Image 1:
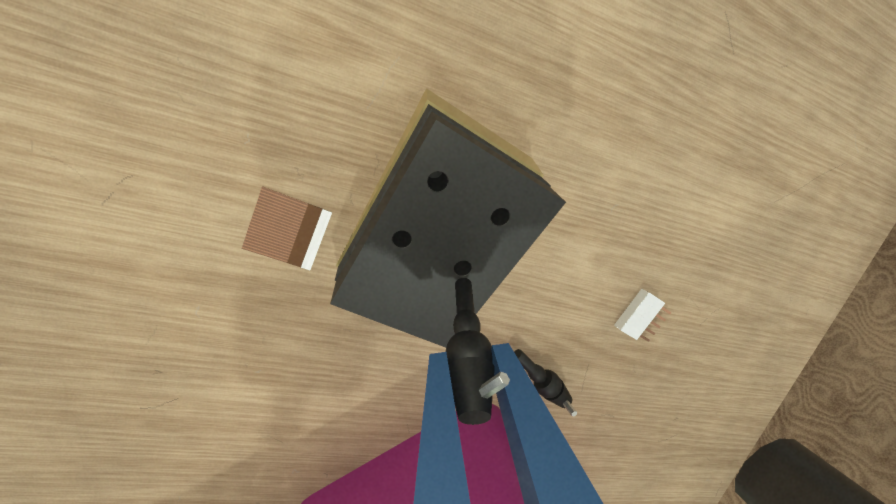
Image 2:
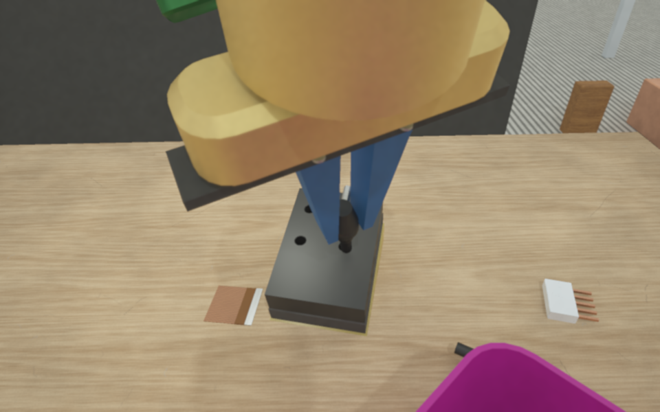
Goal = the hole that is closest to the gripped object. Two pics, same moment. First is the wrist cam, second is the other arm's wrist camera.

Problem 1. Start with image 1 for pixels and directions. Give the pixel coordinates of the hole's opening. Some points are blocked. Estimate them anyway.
[462, 268]

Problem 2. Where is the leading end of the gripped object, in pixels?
[463, 283]

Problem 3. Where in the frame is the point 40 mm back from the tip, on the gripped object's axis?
[471, 383]

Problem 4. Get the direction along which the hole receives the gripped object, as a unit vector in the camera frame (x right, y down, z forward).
[-0.11, -0.51, 0.86]

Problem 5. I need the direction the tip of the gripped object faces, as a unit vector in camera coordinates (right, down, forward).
[-0.02, -0.68, 0.74]

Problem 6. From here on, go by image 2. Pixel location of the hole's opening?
[344, 246]

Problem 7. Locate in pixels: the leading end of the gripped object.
[346, 248]

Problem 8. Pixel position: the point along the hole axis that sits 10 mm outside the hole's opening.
[343, 235]

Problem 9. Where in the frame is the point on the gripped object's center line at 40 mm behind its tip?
[343, 217]

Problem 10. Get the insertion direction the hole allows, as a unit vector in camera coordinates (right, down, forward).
[0.06, 0.65, 0.76]

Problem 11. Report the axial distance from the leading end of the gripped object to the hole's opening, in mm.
3.6 mm

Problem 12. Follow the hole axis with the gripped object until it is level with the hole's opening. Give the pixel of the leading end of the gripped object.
[346, 252]

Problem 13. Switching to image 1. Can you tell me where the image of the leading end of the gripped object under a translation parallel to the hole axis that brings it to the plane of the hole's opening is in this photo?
[461, 277]

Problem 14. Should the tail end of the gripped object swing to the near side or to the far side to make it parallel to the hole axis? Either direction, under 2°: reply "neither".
Near side

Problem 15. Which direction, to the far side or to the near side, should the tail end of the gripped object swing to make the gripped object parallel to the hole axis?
Near side

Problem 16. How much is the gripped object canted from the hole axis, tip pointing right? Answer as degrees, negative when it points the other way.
8

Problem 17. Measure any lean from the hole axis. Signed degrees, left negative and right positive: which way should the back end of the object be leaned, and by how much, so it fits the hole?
+8°

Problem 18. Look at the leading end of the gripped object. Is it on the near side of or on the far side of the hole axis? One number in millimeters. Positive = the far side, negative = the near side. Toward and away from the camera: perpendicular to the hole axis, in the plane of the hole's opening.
3.9
